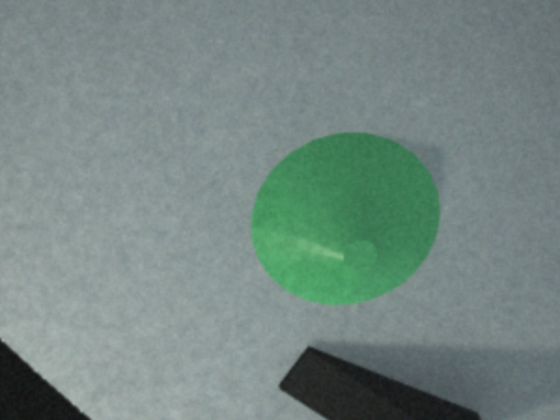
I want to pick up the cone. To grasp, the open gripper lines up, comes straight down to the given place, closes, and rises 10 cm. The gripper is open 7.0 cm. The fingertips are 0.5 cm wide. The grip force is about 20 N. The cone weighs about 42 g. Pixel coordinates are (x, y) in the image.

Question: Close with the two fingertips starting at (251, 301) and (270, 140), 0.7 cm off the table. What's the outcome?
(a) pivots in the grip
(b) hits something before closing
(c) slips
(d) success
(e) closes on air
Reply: e
